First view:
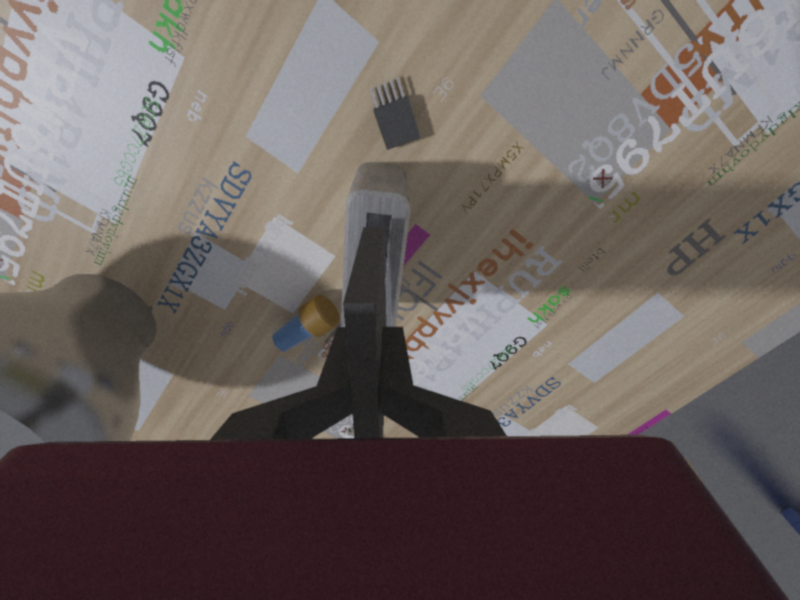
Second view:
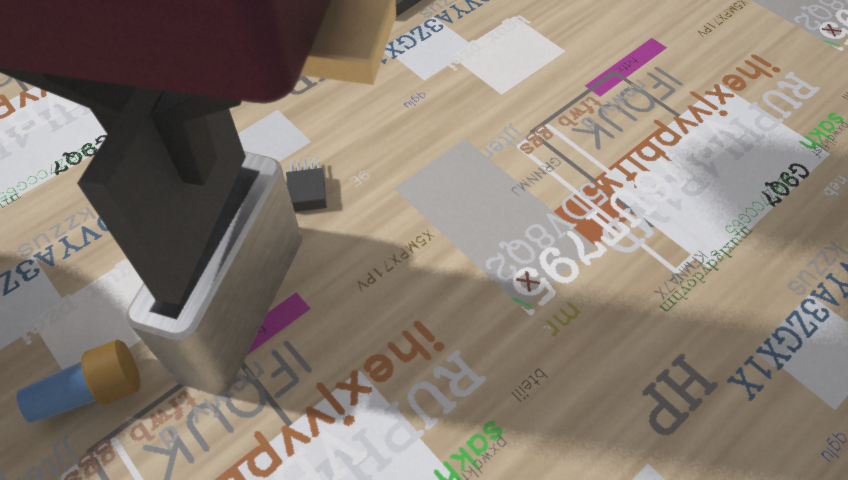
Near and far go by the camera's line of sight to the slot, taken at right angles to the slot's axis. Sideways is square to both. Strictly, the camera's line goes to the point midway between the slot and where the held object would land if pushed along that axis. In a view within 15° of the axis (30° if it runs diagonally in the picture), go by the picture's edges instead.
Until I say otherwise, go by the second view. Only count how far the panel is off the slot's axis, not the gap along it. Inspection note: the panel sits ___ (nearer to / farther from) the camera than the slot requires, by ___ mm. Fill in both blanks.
Nearer to, 1.5 mm
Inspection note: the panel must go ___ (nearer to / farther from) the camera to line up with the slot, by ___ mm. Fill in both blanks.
Farther from, 1.5 mm
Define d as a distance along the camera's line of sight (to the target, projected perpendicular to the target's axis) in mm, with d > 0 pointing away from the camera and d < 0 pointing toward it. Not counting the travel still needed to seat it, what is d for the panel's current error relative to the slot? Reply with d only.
-1.5
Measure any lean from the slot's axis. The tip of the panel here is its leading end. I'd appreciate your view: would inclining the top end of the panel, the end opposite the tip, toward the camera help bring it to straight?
Yes
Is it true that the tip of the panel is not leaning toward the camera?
No
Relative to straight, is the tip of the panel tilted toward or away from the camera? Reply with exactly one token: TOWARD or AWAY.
TOWARD
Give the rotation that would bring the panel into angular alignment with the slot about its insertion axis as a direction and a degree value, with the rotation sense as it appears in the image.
clockwise 6 deg
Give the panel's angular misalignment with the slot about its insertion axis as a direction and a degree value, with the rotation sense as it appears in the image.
anticlockwise 6 deg
